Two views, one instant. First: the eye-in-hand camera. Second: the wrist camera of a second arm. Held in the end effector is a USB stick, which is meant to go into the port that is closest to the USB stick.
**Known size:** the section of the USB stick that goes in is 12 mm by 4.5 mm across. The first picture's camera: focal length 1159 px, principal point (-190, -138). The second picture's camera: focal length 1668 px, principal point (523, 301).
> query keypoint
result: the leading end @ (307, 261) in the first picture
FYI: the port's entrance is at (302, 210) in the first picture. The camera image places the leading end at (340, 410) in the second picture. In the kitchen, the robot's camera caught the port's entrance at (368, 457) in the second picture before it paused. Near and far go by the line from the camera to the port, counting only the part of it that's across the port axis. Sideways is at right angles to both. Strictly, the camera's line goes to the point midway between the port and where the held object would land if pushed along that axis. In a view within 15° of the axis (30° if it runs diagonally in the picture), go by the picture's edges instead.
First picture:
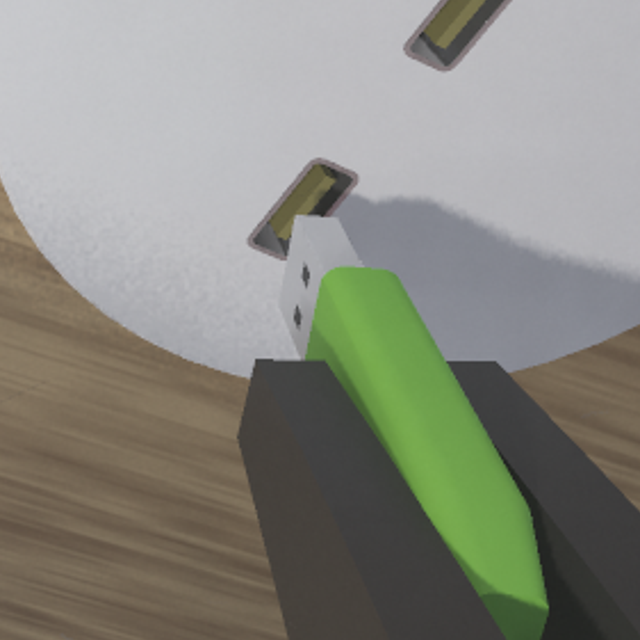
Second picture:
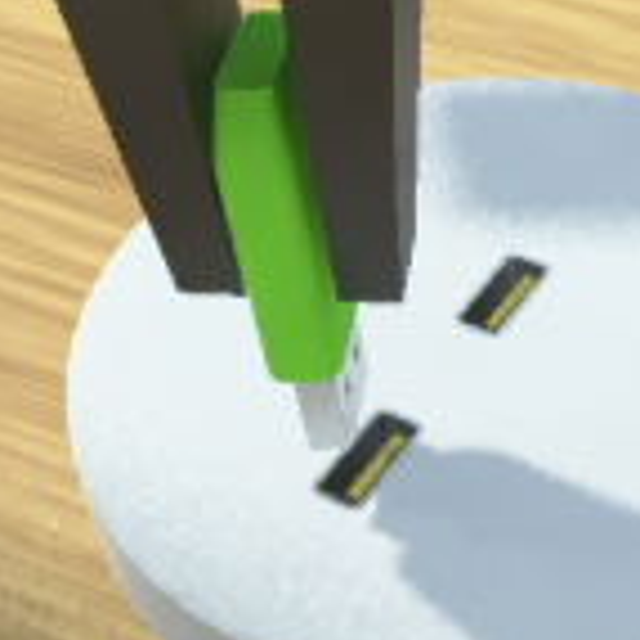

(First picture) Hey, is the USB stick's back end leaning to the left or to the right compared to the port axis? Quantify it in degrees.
1.9° left

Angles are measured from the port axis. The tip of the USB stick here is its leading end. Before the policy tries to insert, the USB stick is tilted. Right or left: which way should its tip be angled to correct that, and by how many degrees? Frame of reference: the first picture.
Left, 1.9 degrees

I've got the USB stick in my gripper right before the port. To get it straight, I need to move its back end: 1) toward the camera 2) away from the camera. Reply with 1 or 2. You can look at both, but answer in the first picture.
2

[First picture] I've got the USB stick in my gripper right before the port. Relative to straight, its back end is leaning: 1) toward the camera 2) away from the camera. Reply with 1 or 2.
1

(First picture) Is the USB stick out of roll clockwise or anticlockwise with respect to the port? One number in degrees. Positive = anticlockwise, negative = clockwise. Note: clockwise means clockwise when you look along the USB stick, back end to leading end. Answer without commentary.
+25.1

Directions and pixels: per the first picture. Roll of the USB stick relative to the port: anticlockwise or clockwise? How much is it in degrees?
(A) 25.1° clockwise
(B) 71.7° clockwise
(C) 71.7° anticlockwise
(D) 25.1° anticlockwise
D
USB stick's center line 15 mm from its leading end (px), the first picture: (355, 365)
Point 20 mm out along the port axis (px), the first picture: (378, 348)
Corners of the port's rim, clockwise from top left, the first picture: (316, 161), (355, 178), (288, 257), (250, 241)
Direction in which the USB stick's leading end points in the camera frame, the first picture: [0.09, -0.34, 0.94]
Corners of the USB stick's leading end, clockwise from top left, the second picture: (329, 371), (370, 371), (351, 451), (308, 451)
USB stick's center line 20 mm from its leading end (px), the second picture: (305, 260)
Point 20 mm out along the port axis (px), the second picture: (350, 325)
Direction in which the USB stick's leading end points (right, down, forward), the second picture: [0.10, 0.76, 0.64]
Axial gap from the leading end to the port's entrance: 7.8 mm
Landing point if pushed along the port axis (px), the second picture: (347, 459)
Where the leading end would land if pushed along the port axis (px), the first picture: (281, 212)
